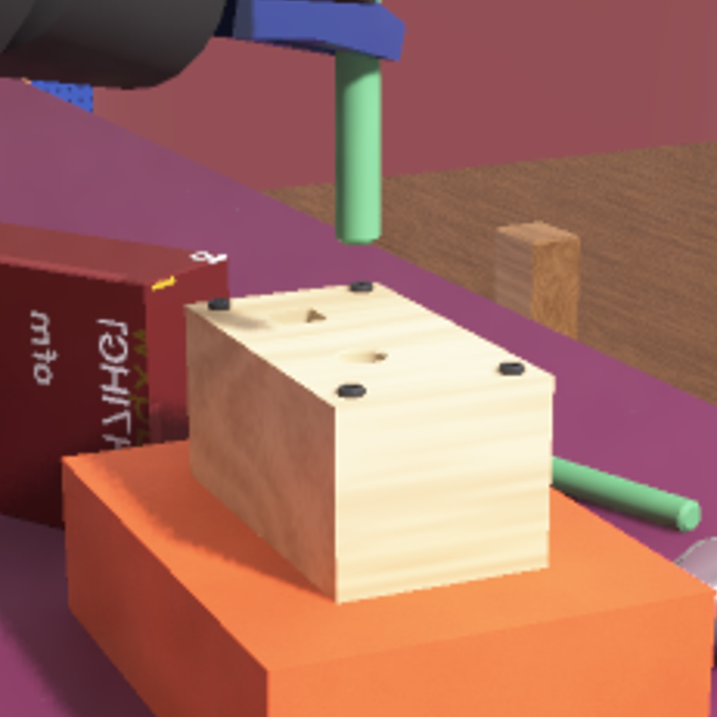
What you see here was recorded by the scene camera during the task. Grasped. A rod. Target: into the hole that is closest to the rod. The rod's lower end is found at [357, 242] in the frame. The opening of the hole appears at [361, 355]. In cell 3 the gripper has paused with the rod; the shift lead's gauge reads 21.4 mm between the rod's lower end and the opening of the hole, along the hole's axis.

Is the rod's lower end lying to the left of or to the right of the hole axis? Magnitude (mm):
left, 1 mm
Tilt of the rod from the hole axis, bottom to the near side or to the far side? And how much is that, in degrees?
0°
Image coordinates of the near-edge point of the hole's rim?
[361, 362]
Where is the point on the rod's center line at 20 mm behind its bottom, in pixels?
[357, 132]
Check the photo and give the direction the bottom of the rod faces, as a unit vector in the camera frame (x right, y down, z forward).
[0.03, 0.93, 0.35]
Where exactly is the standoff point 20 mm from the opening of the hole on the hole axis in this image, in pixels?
[361, 250]
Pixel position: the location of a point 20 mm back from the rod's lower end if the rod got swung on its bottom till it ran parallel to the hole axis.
[357, 132]
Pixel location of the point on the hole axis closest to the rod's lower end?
[361, 242]
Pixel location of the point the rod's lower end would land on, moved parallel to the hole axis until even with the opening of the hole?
[357, 355]
